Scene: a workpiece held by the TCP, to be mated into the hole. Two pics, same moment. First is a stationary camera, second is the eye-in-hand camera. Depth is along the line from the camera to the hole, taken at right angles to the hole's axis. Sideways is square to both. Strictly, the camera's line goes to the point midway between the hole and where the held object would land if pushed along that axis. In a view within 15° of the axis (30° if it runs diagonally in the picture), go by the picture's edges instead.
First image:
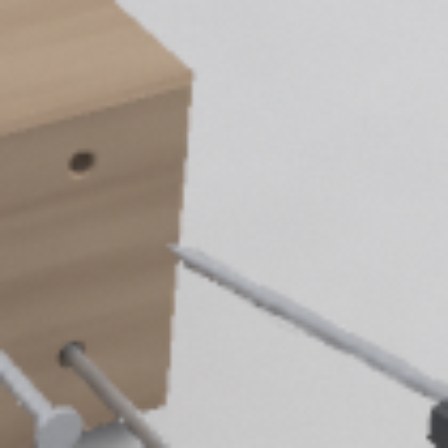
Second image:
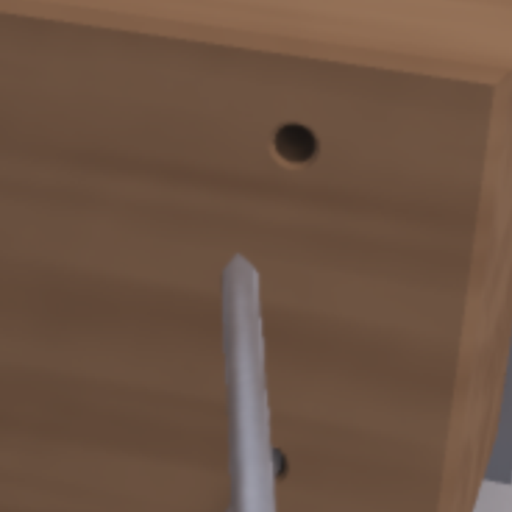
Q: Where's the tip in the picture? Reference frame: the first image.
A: [169, 246]
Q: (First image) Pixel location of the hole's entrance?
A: [82, 163]
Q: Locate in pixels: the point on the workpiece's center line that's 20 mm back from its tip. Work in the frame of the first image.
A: [299, 316]
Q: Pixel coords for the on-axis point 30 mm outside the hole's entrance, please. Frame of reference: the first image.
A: [214, 293]
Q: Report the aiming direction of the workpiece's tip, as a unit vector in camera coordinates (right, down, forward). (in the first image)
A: [-0.64, -0.43, 0.63]
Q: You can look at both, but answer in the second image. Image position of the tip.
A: [238, 255]
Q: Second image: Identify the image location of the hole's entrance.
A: [294, 145]
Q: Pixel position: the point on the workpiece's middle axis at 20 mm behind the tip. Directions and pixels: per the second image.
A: [246, 388]
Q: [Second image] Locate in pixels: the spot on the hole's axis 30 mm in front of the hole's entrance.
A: [193, 319]
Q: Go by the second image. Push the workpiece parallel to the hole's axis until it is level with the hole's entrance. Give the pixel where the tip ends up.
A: [299, 148]
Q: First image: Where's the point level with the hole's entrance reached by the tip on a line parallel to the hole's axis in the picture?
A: [85, 164]
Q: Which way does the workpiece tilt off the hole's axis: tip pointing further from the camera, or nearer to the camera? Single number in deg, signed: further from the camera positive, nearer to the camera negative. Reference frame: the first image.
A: -8
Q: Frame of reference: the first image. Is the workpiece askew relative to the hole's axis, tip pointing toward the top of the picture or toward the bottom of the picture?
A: down
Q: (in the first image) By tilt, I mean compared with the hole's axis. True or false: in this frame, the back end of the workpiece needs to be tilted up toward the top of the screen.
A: False
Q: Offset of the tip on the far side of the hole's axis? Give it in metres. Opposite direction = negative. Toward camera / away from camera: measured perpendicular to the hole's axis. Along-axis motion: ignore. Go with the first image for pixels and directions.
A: +0.0004
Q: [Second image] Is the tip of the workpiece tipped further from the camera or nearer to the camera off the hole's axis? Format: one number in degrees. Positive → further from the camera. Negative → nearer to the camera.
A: +8
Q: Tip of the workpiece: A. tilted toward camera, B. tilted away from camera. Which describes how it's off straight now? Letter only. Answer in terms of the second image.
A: B
